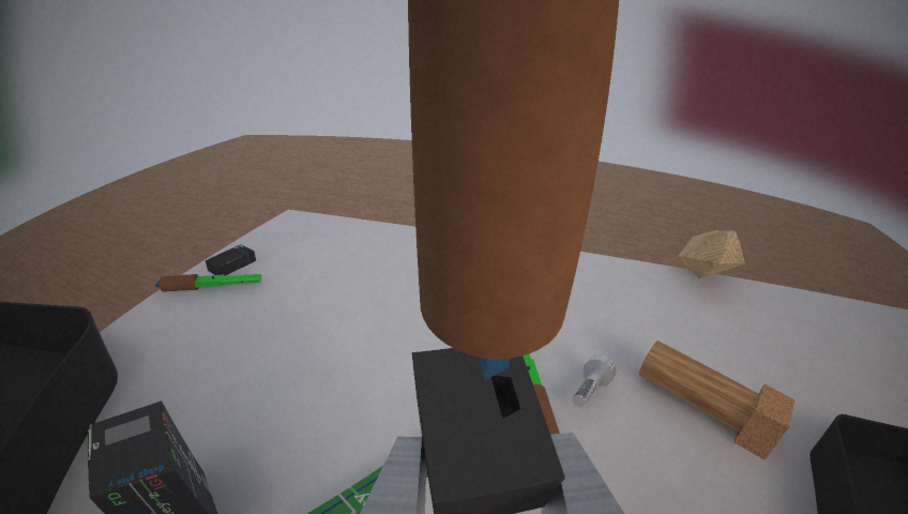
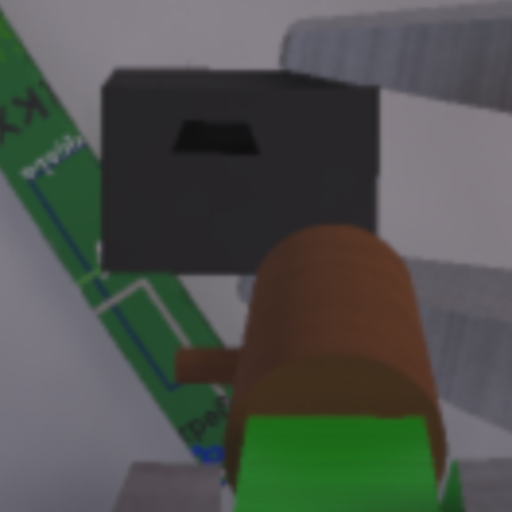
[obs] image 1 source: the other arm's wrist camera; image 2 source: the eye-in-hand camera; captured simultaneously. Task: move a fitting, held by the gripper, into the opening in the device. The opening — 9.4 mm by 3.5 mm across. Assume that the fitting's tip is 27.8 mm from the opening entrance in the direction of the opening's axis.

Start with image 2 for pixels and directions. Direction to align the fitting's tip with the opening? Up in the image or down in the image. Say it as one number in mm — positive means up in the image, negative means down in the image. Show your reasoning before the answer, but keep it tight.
Tip at [332, 279], opening at [215, 137]
Gap along the axis ≈ 27.8 mm
Pushed straight in, it lands at [319, 210]
Its miss has a component of 72.9 px down in the image
Scale that way ≈ 9.29 px/mm
Offset = 72.9 / 9.29 = 7.8 mm
So: 7.8

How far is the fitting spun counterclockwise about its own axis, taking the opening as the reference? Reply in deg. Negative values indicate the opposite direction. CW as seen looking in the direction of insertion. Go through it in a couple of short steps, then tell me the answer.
Across its tip, its midline runs from [288, 279] to [376, 280]
Matched to the opening, that would run from [288, 279] to [376, 280]
So it's rolled about 0°
So: 0

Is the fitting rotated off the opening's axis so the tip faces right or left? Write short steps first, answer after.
Tip at [332, 279]
30 mm back along its center line: [334, 394]
If it were straight, that would be at [354, 395]
The difference has a component of 20.1 px left
At about 15.0 px/mm, that's 20.1 / 15.0 = 1.3 mm
Its back end leans asin(1.3 / 30) = 2° that way, so its tip points right
So: Right

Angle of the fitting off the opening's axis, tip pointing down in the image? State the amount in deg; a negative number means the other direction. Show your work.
Tip at [332, 279]
30 mm back along its center line: [334, 394]
If it were straight, that would be at [354, 395]
The difference has a component of 1.3 px up in the image
At about 13.76 px/mm, that's 1.3 / 13.76 = 0.1 mm
Its back end leans asin(0.1 / 30) = 0° that way
So: 0

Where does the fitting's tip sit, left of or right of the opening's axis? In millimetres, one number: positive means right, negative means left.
10.9
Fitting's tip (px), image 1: [488, 348]
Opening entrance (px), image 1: [506, 394]
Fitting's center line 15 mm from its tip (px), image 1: [500, 218]
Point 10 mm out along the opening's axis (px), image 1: [513, 359]
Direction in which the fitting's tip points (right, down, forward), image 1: [-0.01, 0.81, 0.58]
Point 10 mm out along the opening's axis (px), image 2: [212, 155]
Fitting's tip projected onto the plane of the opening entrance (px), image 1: [474, 458]

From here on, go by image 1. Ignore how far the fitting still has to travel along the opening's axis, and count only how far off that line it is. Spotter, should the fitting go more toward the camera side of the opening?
No

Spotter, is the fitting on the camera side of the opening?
Yes
